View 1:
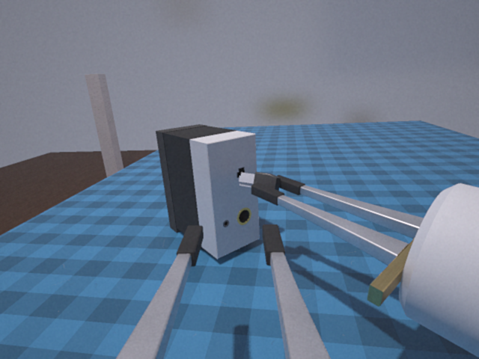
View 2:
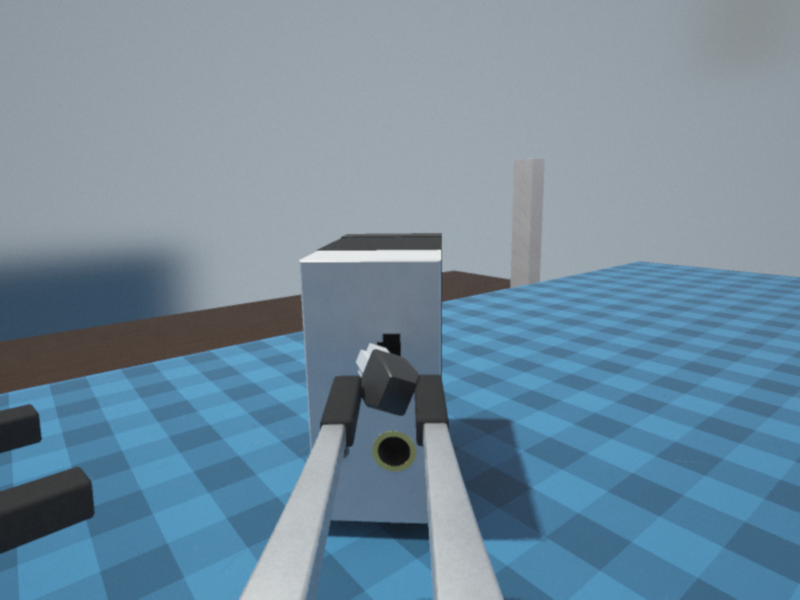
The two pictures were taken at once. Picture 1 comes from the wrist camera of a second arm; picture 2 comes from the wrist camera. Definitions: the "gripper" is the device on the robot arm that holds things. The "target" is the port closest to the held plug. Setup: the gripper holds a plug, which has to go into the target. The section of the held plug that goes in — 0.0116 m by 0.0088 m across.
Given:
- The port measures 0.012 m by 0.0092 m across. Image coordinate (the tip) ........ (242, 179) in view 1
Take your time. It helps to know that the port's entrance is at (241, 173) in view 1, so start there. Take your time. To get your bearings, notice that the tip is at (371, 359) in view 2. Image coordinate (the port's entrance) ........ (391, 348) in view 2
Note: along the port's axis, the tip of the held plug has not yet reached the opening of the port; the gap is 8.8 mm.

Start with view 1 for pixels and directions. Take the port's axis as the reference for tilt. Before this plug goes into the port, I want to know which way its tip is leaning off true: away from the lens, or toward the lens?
Toward the lens
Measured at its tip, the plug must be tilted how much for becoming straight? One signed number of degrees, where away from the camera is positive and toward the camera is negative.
+18°
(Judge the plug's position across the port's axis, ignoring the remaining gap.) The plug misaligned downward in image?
Yes
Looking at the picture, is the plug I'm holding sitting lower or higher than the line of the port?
lower
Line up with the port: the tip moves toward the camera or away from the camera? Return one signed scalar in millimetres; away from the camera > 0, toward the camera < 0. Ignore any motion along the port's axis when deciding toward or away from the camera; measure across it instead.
5.1
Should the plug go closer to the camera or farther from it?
Farther
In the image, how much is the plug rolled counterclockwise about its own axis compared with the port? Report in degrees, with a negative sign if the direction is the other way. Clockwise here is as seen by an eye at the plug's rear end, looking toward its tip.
-24
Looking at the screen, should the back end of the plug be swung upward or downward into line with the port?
downward
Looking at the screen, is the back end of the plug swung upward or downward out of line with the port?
upward
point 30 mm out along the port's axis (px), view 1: (263, 181)
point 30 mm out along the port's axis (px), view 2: (383, 377)
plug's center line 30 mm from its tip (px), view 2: (393, 390)
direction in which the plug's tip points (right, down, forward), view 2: [-0.28, -0.19, 0.94]
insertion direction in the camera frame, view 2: [0.08, -0.20, 0.98]
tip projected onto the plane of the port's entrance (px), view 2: (374, 352)
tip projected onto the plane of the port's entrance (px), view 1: (236, 177)
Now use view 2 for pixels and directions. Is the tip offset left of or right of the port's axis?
left
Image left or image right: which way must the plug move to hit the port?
Image right
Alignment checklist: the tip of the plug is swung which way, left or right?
left
